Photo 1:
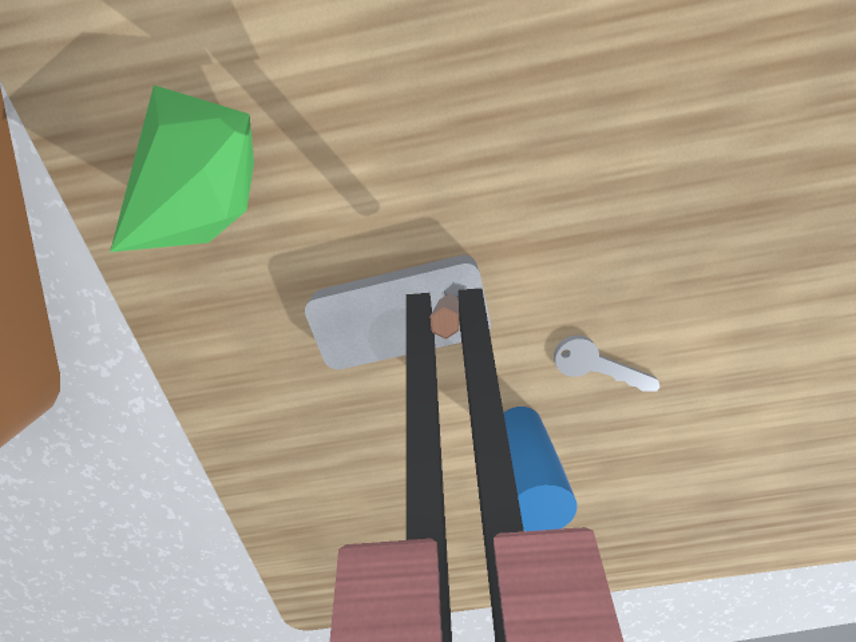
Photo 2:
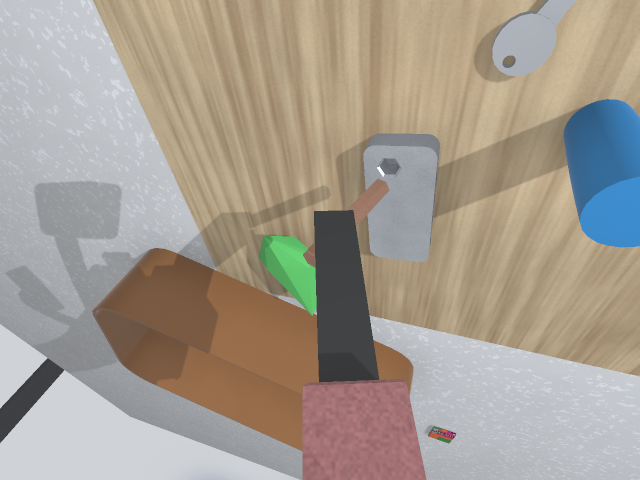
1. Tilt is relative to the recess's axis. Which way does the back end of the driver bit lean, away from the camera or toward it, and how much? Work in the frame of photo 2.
Away from the camera, 5 degrees.
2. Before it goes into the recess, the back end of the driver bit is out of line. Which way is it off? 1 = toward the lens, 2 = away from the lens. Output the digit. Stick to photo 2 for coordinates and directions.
2
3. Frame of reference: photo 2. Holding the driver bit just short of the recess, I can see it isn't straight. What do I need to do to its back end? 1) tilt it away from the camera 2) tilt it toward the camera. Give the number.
2
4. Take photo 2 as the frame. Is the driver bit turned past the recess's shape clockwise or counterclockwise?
clockwise
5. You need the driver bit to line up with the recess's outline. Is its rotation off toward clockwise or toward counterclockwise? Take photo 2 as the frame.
It's off toward clockwise.
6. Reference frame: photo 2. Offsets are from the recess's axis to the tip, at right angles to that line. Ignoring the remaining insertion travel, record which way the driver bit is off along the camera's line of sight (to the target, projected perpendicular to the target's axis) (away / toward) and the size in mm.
Away, 2.7 mm
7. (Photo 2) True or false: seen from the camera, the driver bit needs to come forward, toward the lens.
True
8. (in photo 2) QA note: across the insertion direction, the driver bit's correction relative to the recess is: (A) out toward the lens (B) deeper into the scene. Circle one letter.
A
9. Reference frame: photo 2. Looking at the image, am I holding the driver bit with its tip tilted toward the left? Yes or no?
No
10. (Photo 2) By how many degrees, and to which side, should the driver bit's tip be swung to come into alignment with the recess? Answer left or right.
17 degrees, left
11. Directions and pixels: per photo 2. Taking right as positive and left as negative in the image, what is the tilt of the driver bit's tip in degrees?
17°
